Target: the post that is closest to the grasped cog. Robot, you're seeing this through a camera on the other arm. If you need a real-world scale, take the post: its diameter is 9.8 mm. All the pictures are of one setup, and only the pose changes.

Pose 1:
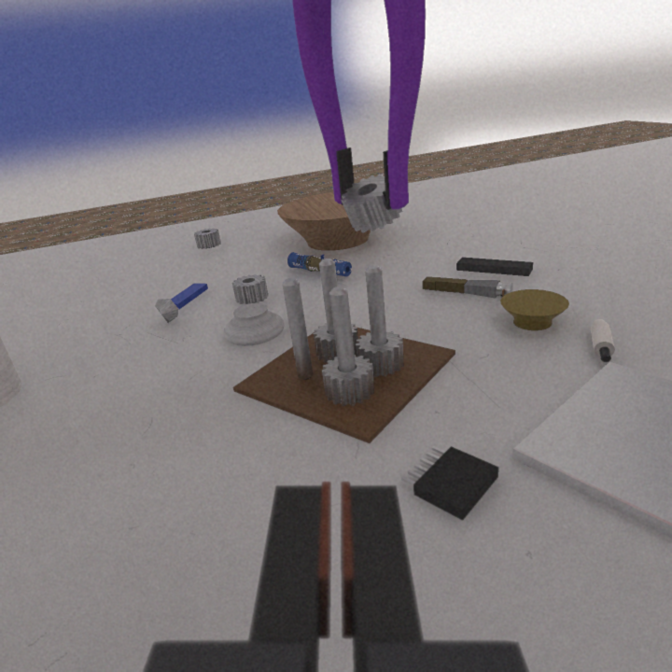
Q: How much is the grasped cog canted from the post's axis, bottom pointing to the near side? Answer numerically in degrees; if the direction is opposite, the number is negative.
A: -14

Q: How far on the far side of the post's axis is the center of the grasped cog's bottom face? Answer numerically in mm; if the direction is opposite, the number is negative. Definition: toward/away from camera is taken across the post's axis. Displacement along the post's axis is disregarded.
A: -2.2

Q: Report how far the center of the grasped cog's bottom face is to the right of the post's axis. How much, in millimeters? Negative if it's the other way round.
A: 4.4

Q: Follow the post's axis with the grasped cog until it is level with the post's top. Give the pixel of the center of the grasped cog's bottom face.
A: x=381, y=267

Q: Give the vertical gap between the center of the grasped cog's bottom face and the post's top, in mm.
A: 29.6 mm

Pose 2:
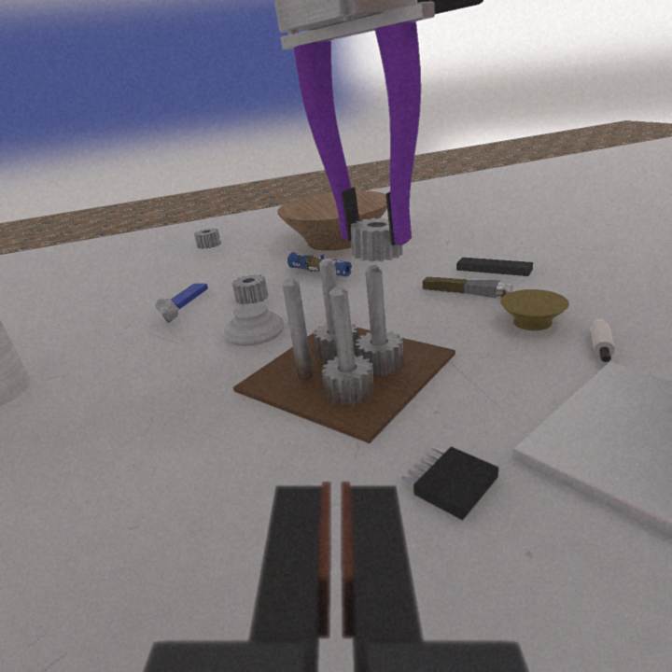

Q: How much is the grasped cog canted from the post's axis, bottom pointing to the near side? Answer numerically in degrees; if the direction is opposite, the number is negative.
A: 0

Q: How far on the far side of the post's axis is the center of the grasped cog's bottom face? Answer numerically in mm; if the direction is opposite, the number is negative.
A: 3.4

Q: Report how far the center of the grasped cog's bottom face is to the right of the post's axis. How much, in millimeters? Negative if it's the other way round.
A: 2.8

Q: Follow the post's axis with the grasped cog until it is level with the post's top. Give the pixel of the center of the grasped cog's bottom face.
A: x=378, y=264

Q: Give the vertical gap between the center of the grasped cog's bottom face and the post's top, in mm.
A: 6.6 mm

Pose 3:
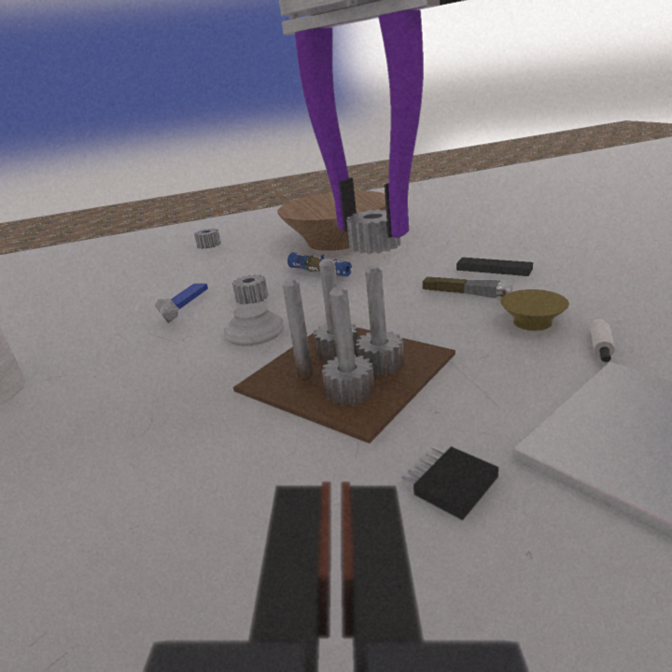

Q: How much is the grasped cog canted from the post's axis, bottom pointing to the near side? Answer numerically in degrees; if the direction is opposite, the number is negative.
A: 0

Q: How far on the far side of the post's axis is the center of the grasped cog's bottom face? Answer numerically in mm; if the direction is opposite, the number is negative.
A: 2.6

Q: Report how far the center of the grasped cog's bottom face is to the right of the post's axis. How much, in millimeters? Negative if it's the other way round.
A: 2.1

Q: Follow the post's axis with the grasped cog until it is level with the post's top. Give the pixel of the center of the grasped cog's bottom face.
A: x=376, y=265

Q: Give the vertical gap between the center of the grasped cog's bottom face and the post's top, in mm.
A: 11.7 mm

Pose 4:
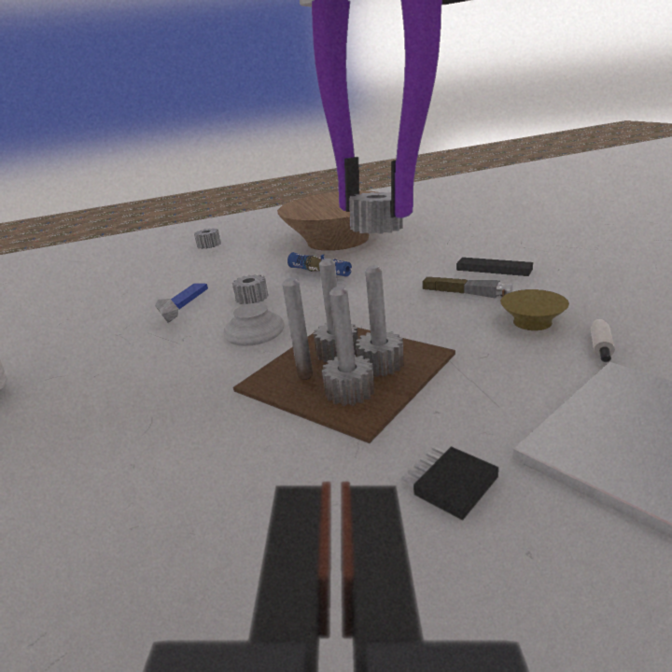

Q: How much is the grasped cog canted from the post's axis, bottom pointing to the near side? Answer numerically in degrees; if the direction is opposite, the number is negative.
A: 3

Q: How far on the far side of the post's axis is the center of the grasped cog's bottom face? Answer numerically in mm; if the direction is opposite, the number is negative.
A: -0.3

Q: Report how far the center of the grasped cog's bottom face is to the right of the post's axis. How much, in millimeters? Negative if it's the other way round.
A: 3.6

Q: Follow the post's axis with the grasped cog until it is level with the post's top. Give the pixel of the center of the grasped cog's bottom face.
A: x=379, y=266

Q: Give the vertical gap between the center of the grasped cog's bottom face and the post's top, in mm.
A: 22.8 mm

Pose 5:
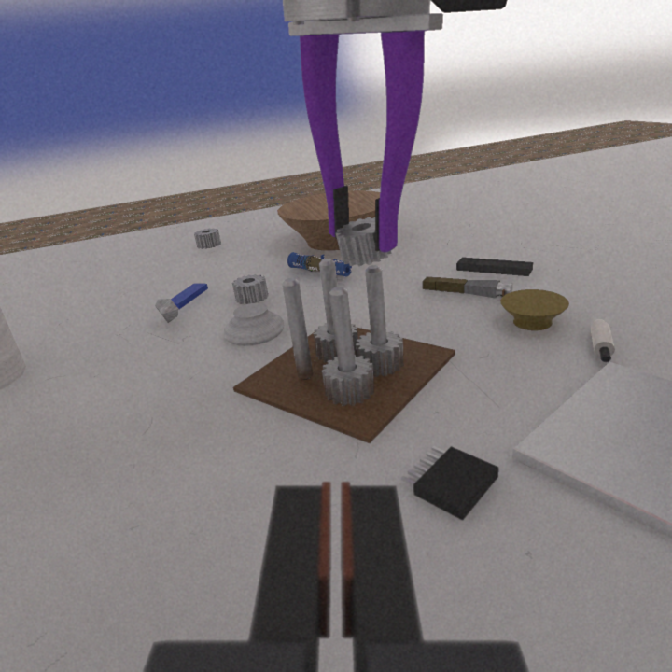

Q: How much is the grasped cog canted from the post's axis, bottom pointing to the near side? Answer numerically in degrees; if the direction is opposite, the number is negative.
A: -3

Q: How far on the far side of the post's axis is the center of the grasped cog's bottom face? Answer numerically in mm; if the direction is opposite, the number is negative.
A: 0.7

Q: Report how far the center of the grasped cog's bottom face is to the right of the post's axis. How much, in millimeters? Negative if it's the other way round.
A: -2.8

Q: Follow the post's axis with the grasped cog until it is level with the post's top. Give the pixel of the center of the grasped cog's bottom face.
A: x=368, y=266

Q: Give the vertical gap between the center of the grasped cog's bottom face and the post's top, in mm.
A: 7.3 mm

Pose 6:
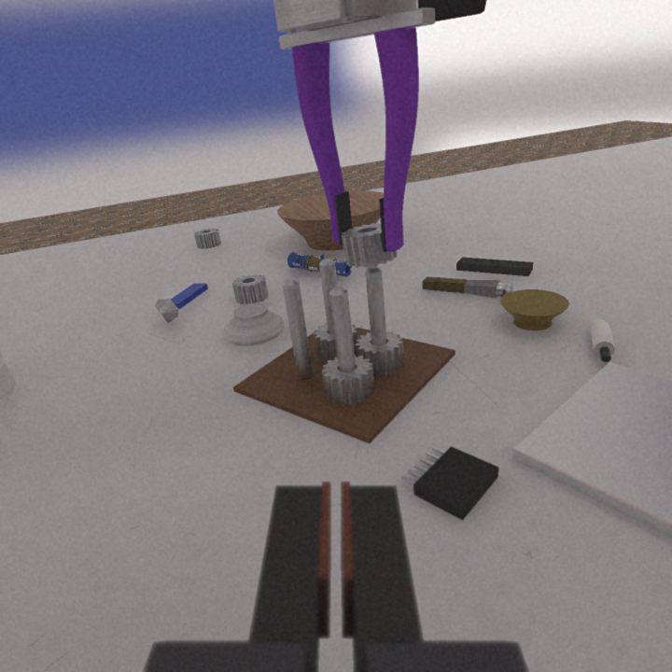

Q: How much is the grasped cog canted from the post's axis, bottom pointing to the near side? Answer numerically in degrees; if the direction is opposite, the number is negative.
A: 3

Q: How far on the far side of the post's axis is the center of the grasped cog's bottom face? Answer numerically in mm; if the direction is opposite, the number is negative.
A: -1.9

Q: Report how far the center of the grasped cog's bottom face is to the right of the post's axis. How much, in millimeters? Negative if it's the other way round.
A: -0.5

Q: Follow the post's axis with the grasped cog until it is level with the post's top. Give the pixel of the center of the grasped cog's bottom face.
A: x=372, y=268

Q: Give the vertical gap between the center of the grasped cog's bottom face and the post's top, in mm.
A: 5.4 mm

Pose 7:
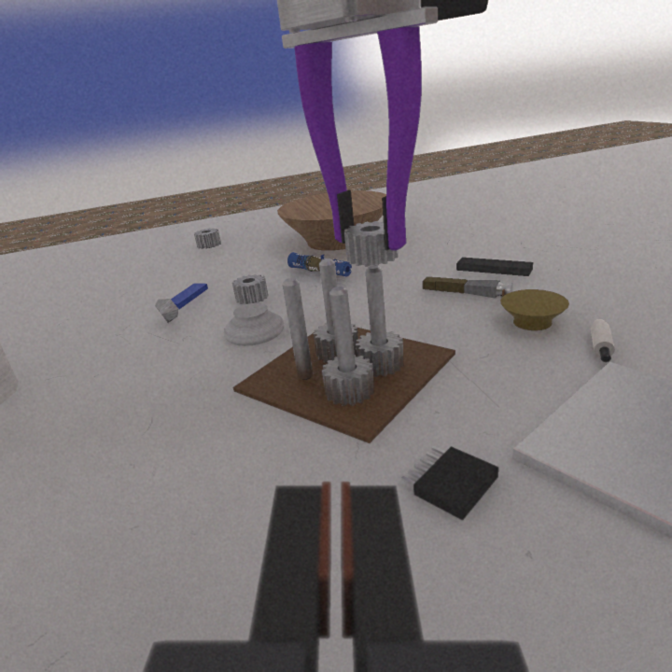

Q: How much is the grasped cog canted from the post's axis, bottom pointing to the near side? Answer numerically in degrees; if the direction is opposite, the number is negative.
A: 0

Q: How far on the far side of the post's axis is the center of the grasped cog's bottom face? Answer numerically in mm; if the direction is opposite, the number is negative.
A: 0.0

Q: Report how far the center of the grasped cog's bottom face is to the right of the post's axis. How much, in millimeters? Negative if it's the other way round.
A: 0.0

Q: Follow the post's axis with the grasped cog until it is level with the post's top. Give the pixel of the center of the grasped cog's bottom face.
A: x=373, y=266

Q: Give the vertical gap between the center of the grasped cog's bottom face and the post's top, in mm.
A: 5.7 mm
